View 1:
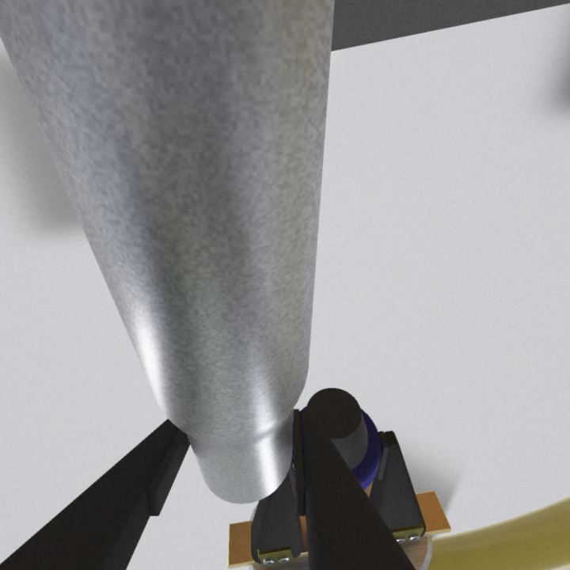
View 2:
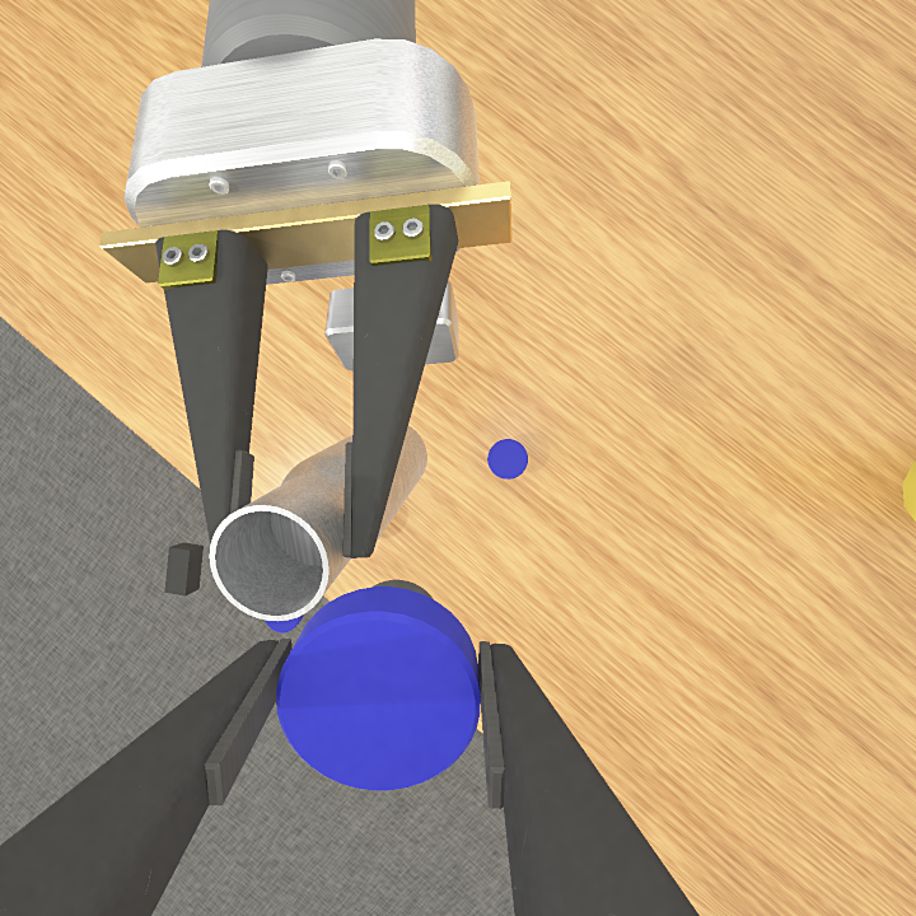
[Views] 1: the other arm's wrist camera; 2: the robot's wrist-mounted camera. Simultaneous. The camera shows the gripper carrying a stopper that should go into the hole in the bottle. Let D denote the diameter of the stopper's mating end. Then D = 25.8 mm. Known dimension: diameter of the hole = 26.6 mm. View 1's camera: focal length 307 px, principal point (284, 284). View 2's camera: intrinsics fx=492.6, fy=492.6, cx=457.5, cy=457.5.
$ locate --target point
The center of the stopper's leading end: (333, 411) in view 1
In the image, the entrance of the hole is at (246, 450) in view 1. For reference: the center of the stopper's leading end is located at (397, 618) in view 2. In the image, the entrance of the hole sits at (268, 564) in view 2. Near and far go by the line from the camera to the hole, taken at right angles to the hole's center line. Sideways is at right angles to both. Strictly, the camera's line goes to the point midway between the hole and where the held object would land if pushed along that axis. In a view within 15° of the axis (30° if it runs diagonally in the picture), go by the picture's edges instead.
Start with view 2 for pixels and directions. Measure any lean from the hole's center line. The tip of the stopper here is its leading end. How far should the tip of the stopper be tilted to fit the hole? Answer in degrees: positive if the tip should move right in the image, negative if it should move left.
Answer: +5°

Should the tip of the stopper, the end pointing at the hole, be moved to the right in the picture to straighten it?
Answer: Yes

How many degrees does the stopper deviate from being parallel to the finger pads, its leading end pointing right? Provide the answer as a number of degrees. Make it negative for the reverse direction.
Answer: 0
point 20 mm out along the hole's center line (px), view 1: (250, 477)
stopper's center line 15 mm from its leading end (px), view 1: (333, 432)
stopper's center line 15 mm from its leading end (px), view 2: (388, 657)
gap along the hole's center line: 1 mm
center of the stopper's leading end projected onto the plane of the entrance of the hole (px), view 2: (398, 616)
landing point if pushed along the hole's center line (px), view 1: (333, 409)

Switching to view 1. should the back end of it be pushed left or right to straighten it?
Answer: left

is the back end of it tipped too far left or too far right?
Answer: right

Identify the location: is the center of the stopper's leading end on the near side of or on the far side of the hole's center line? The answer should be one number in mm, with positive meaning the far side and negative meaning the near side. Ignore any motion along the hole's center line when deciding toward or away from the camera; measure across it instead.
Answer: 16

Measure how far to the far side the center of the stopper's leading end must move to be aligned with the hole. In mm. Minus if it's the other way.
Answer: -16
